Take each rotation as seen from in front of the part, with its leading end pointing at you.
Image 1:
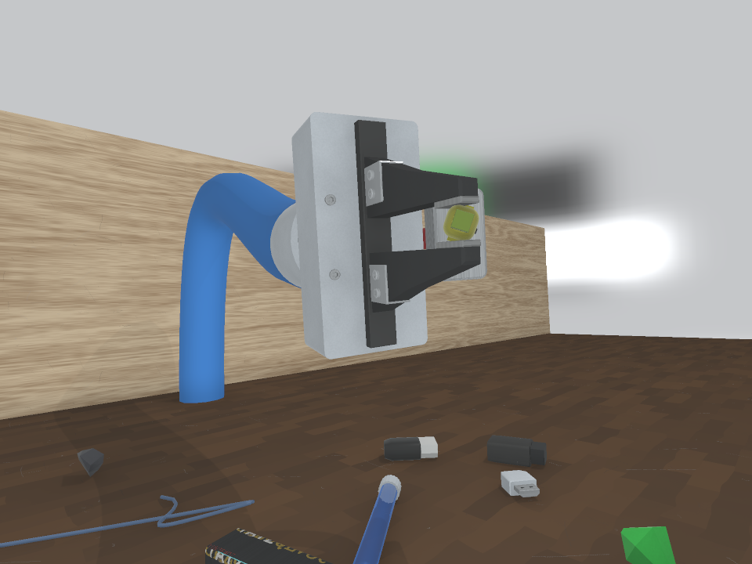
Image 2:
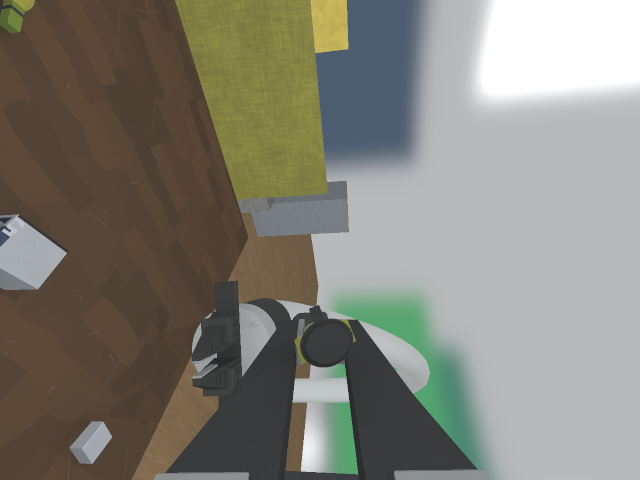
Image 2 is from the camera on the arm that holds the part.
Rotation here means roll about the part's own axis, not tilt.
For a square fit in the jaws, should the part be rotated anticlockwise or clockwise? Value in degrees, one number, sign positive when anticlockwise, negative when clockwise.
21
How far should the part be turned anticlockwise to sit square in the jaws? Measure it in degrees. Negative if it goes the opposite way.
21
